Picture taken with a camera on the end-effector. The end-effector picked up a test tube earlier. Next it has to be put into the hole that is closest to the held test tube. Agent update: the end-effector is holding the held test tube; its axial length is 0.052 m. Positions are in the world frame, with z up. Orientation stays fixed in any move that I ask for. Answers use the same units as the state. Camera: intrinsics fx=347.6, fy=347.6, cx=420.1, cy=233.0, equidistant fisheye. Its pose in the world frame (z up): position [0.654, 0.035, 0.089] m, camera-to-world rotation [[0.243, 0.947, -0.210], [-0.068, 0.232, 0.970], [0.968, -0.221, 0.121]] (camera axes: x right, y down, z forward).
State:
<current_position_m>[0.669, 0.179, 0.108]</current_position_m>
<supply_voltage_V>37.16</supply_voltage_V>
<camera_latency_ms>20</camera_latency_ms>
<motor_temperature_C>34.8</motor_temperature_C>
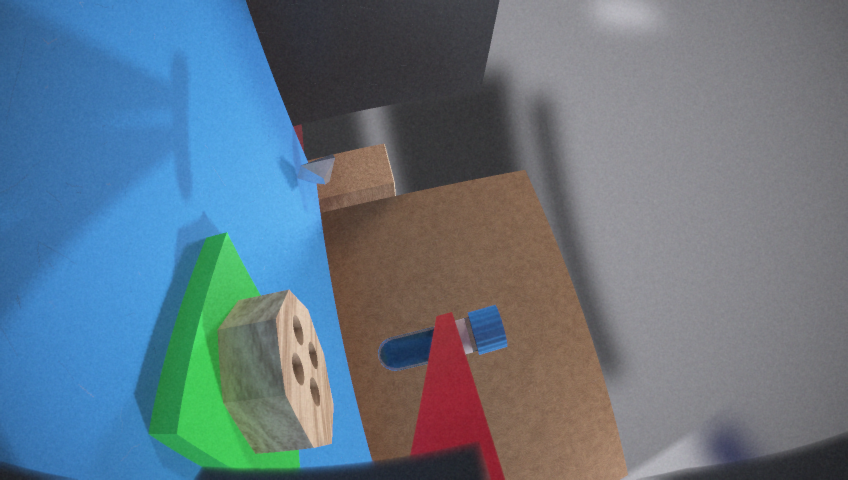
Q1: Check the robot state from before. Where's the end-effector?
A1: [0.669, 0.179, 0.108]

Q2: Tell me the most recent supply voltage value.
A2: 37.16 V
